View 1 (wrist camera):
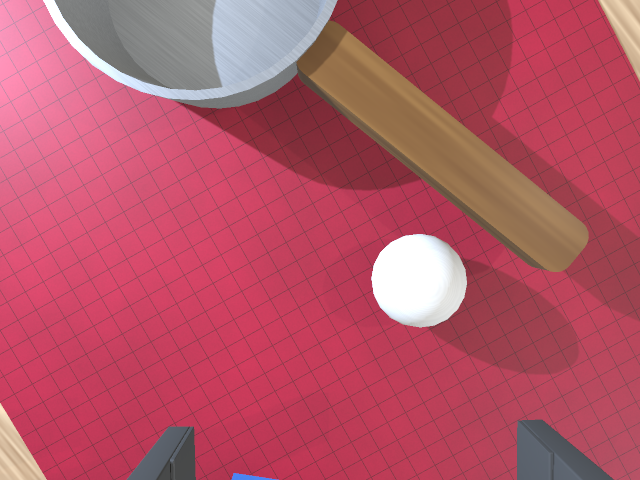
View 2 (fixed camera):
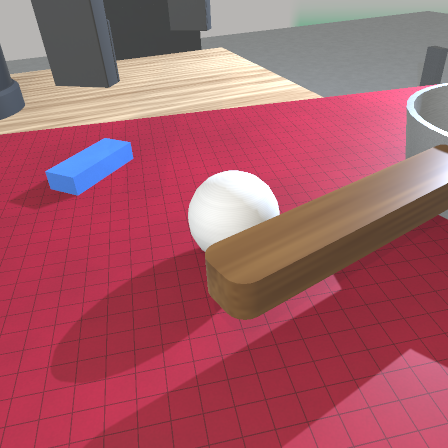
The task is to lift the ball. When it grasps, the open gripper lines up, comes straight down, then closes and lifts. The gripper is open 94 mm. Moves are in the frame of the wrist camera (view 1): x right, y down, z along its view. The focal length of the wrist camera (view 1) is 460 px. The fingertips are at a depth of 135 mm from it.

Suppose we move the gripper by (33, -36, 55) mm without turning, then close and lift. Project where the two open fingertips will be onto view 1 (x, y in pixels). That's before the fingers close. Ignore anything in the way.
(311, 307) and (539, 303)

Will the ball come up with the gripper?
Yes
